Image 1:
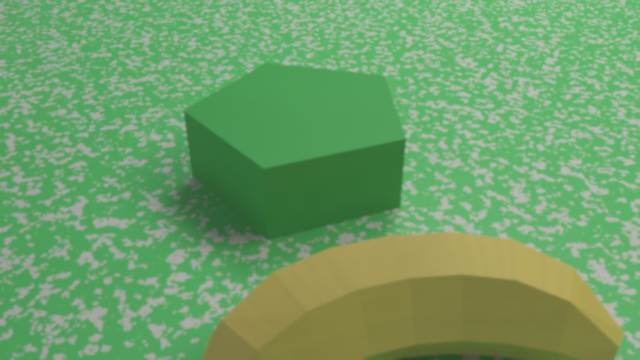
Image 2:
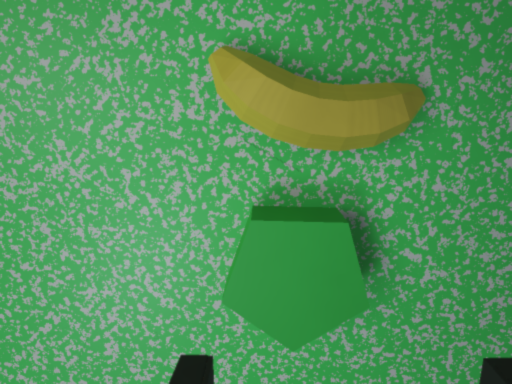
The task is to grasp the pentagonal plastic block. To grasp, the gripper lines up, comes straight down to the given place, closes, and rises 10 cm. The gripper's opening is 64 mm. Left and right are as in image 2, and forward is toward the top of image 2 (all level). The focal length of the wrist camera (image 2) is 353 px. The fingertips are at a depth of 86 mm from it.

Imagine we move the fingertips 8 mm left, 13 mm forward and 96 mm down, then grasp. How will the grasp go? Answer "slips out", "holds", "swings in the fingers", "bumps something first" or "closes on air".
holds
